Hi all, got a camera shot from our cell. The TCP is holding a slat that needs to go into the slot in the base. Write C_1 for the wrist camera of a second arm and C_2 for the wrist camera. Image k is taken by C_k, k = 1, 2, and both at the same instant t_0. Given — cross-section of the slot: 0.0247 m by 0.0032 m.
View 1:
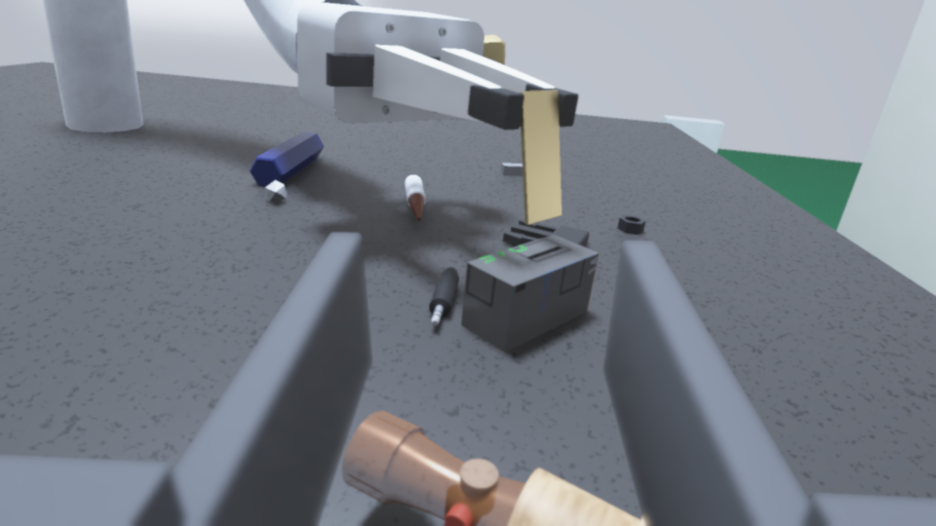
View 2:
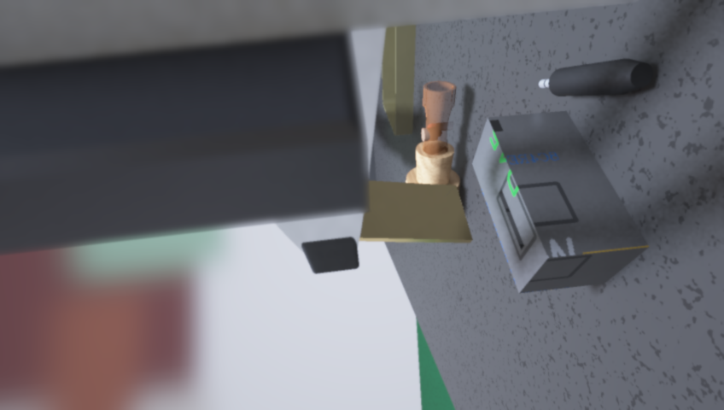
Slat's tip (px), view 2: (463, 212)
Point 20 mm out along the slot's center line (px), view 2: (456, 223)
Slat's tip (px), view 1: (543, 219)
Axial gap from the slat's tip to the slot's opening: 16.9 mm
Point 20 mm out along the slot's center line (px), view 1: (551, 212)
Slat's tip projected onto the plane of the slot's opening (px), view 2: (508, 208)
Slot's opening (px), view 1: (545, 252)
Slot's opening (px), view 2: (510, 218)
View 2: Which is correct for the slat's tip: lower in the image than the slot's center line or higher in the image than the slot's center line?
Higher
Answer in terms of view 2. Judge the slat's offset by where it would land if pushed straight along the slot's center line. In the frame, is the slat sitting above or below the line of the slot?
Above
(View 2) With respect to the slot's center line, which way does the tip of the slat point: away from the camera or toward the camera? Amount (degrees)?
Away, 11°
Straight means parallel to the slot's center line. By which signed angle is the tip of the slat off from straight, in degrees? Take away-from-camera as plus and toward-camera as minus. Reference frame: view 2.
+11°
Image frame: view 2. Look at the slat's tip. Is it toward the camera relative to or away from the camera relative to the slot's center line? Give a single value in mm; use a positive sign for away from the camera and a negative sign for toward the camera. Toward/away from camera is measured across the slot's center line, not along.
0.8
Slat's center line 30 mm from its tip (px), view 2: (383, 210)
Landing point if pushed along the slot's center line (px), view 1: (538, 253)
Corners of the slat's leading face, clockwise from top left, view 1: (525, 224), (558, 215), (561, 215), (528, 224)
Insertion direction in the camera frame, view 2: [0.99, -0.10, 0.06]
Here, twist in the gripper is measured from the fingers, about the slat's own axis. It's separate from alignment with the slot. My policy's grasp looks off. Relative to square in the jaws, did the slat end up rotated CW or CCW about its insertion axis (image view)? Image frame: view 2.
CCW
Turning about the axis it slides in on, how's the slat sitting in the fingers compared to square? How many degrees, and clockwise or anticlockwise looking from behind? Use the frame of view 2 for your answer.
6 degrees anticlockwise
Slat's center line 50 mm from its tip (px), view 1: (539, 106)
